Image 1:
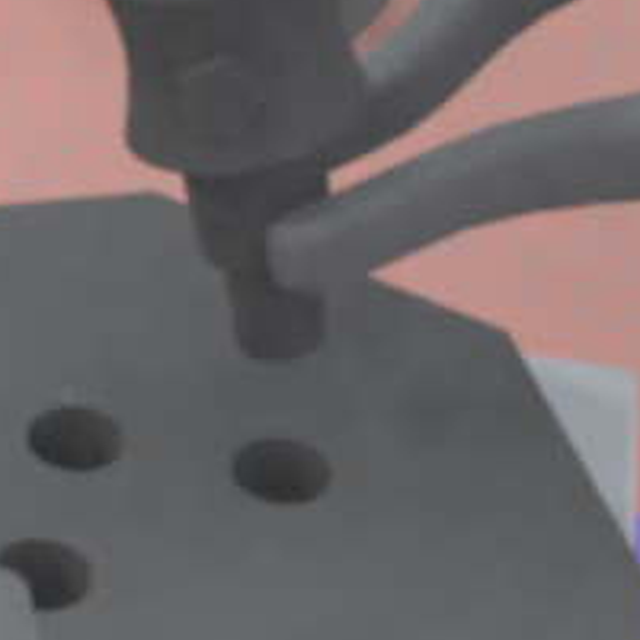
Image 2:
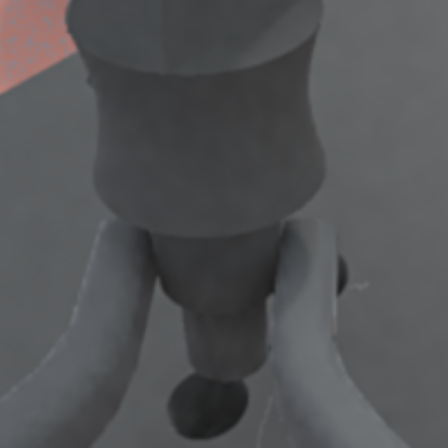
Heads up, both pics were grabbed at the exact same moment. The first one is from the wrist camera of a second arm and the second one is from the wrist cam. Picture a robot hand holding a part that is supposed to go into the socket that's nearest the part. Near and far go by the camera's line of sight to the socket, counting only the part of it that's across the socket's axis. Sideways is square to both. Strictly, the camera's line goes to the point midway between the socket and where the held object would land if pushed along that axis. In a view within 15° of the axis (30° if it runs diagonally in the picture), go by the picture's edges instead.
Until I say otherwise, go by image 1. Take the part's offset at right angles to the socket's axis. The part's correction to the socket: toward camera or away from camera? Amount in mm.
Toward camera, 6.2 mm.
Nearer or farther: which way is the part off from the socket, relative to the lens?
Farther
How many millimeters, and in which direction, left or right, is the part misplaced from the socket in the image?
2.4 mm, left
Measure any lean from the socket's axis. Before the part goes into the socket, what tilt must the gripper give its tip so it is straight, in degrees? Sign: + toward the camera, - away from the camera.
-2°
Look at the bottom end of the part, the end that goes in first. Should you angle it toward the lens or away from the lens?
away
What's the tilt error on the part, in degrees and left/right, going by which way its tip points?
17° right
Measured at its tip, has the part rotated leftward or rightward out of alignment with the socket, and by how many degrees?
Rightward, 17°
